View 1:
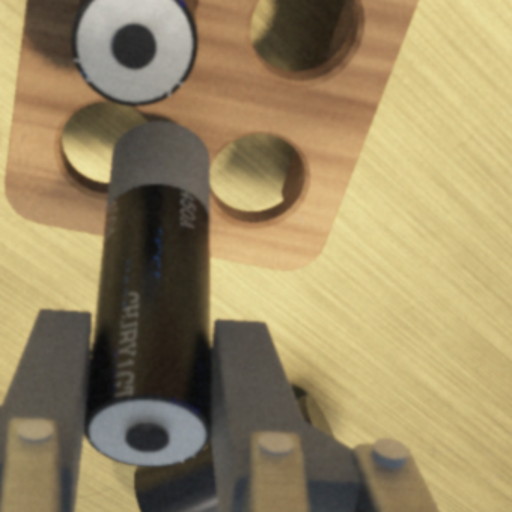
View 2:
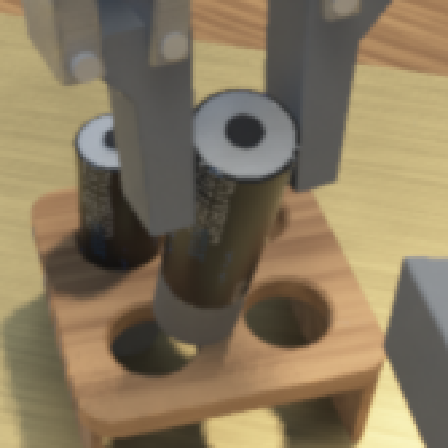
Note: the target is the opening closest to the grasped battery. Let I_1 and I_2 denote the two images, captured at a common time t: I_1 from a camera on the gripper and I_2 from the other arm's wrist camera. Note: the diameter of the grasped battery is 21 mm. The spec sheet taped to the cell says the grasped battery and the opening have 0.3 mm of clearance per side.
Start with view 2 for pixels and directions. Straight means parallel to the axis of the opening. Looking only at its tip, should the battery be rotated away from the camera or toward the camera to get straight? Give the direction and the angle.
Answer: Toward the camera, 13°

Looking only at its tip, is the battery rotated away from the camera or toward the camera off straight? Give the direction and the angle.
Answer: Away from the camera, 13°

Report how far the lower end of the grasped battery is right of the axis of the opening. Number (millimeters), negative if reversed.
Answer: 10

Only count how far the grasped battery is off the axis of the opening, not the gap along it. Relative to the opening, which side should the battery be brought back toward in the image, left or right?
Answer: Left

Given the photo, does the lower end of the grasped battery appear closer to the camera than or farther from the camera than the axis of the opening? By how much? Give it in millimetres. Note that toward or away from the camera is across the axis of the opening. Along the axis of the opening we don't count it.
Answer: 6 mm farther

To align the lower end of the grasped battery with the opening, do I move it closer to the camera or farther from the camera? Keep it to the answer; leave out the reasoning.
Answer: Closer

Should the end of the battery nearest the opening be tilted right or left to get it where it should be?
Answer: right

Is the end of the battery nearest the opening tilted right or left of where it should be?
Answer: left

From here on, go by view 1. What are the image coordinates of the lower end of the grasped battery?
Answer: (160, 161)

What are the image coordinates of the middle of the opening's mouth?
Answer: (107, 151)

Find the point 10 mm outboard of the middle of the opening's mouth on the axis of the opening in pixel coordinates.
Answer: (105, 170)

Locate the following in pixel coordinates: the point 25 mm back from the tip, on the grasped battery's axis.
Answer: (156, 242)

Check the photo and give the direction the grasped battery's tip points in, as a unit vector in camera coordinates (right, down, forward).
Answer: [0.04, -0.78, 0.63]

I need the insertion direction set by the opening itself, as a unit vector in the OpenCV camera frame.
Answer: [0.01, -0.61, 0.80]

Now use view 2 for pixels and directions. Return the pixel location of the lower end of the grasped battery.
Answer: (196, 306)

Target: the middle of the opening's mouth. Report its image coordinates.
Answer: (152, 337)

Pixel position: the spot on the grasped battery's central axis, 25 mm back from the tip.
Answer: (210, 255)

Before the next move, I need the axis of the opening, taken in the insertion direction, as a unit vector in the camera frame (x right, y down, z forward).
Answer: [0.03, 0.65, 0.76]

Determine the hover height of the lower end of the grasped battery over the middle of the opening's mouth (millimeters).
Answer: 5

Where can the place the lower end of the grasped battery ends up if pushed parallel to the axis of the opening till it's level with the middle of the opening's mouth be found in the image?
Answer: (195, 321)

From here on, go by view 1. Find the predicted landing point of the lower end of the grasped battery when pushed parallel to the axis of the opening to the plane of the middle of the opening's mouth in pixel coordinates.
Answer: (160, 151)

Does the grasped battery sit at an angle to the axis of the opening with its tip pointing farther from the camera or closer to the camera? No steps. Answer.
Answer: Closer

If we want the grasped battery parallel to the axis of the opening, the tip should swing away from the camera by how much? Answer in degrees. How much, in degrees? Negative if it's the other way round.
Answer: 14

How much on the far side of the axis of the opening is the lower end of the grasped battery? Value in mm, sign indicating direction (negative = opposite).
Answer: -1

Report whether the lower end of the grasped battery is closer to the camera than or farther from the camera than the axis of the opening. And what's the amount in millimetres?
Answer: 1 mm closer
